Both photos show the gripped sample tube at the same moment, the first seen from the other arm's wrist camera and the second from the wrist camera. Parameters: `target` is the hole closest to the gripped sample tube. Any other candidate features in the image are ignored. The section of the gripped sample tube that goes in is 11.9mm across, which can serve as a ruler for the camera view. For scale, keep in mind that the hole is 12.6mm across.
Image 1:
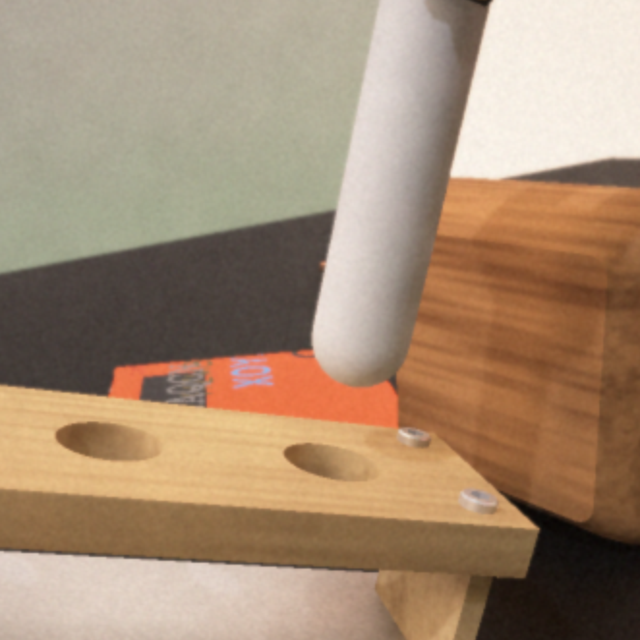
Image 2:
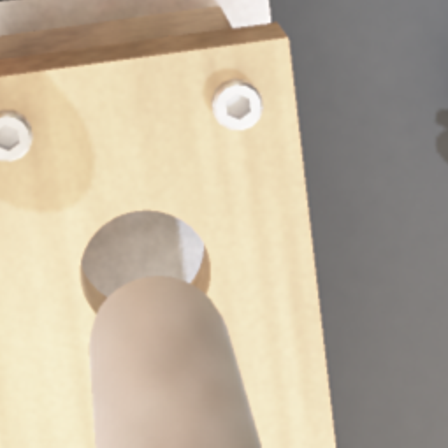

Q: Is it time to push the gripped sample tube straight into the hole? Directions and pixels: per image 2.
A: Yes. It's lined up and straight, so slide it straight in.
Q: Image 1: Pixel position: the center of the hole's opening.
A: [332, 461]
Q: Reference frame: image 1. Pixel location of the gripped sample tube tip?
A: [350, 384]
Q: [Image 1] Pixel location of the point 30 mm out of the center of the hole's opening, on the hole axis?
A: [384, 224]
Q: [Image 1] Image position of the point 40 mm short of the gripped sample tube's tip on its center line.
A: [426, 40]
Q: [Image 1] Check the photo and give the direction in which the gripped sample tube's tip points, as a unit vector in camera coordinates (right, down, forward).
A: [-0.19, 0.94, 0.29]
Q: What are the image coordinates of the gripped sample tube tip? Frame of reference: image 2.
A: [154, 317]
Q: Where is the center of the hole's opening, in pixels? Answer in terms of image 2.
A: [145, 272]
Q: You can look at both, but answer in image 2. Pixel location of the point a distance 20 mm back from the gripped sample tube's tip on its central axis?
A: [175, 436]
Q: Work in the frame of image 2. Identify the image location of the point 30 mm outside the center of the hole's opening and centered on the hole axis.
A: [173, 437]
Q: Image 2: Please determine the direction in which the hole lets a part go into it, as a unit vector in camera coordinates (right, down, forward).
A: [0.00, -0.16, 0.99]
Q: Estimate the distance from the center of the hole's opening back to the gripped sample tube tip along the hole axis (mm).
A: 10.3 mm
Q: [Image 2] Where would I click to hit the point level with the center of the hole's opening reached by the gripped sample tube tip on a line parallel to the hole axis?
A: [145, 270]
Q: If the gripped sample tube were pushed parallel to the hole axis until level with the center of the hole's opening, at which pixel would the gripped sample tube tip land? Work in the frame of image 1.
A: [334, 461]
